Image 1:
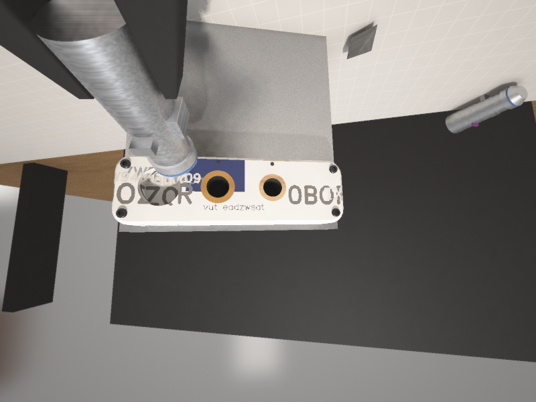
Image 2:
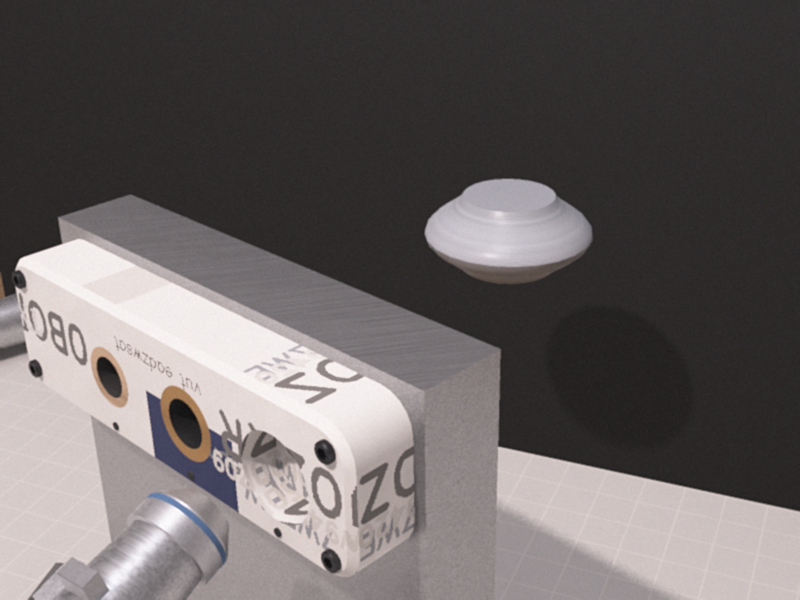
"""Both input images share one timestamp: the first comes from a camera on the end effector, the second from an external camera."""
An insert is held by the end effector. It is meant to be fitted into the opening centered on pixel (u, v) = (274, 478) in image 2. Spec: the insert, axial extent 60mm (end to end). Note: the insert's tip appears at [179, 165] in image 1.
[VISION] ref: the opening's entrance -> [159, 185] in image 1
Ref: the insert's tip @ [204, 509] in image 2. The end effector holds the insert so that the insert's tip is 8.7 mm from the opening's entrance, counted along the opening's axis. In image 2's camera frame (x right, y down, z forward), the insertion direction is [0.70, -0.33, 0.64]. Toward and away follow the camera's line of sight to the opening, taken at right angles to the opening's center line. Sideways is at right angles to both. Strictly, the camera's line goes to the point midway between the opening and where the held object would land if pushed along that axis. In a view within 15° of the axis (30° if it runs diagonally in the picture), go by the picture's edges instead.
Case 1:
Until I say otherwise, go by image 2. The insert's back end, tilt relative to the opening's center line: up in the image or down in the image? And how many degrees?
18° down

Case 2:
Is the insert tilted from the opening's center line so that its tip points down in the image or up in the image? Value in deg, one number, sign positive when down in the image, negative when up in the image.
-18

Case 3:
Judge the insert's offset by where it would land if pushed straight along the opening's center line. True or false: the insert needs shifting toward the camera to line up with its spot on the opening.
True

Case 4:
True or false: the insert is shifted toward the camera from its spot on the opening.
False
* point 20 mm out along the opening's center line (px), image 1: [142, 175]
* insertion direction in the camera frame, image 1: [-0.14, 0.14, 0.98]
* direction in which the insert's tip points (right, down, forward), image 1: [0.00, 0.44, 0.90]
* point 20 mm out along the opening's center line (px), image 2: [188, 526]
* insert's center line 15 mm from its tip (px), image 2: [152, 566]
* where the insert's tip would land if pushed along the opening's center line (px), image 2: [240, 489]
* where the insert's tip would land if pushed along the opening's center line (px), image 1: [183, 170]
